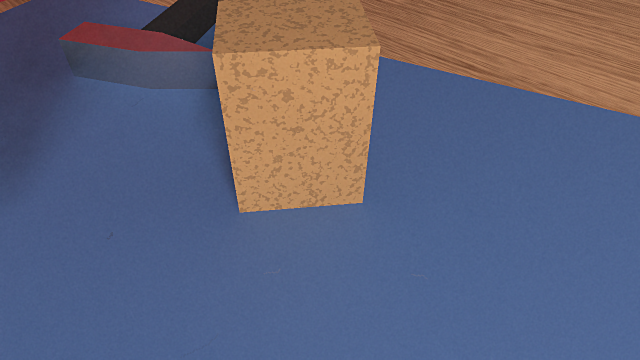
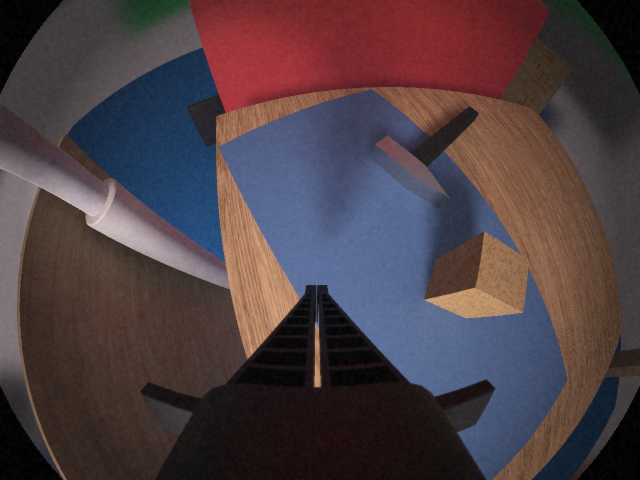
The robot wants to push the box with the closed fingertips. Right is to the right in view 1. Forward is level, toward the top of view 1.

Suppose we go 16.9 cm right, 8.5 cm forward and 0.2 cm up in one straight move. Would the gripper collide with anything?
Yes.
